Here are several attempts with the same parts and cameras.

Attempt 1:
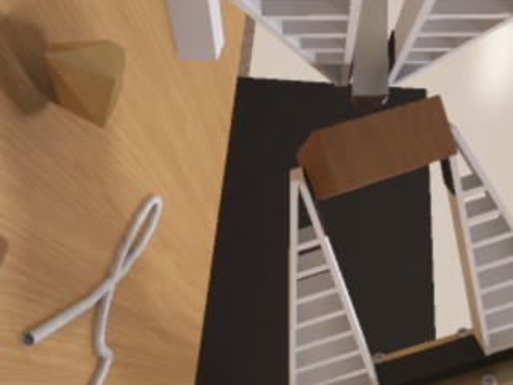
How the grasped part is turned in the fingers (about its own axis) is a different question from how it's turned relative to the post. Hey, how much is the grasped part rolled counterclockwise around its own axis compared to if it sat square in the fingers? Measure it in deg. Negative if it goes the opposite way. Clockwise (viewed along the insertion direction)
-14
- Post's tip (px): [369, 103]

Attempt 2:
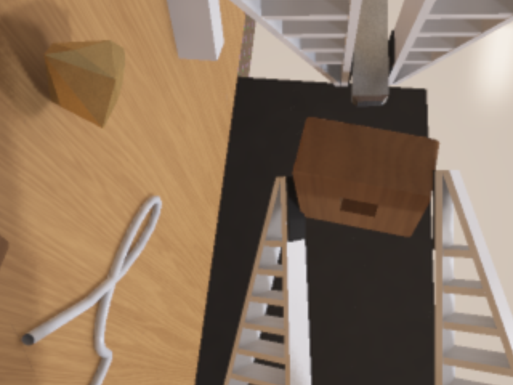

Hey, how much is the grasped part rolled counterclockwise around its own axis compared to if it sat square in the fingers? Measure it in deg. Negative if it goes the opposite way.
-29

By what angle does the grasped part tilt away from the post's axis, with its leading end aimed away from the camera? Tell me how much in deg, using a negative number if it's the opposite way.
22
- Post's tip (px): [369, 103]

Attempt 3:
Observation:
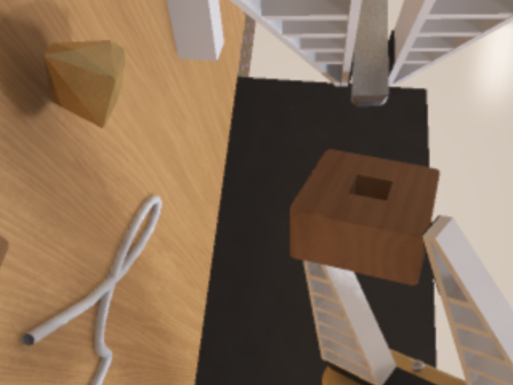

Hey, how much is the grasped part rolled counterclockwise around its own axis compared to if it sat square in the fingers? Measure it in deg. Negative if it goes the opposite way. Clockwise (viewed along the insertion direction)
-28

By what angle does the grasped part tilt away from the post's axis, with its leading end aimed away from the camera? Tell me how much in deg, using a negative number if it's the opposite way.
-33
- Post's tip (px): [369, 103]
